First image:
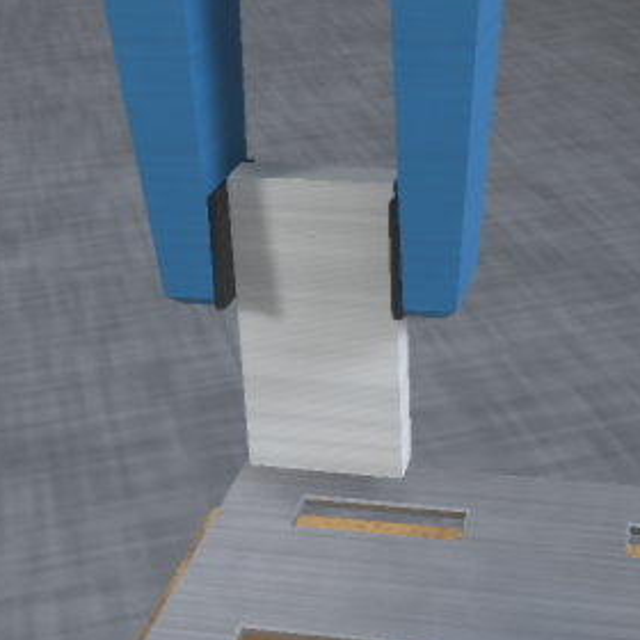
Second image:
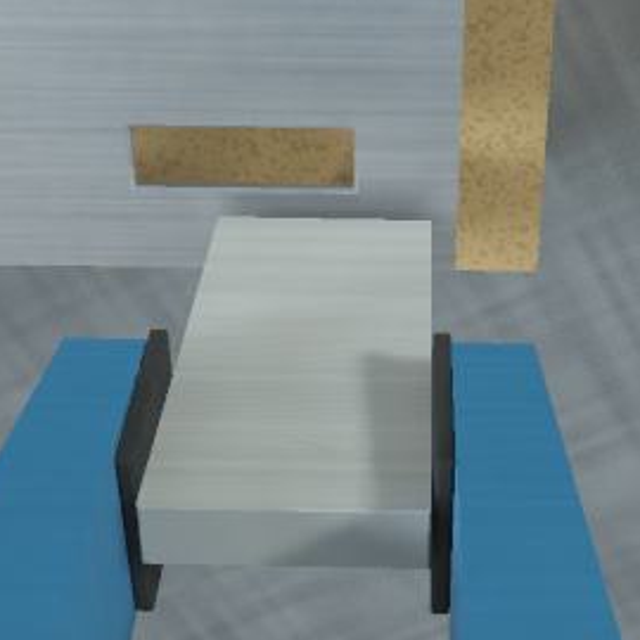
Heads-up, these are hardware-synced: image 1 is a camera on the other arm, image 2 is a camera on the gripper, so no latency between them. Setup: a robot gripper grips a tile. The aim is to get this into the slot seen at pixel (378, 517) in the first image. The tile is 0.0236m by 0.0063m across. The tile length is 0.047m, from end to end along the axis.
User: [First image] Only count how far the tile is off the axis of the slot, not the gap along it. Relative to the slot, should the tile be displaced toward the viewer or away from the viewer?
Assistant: Toward the viewer

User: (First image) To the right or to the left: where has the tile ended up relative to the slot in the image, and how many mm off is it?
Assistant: To the left, 7 mm

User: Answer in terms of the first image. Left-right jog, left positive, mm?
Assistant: -7 mm

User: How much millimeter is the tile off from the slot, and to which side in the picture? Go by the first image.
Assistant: 7 mm to the left
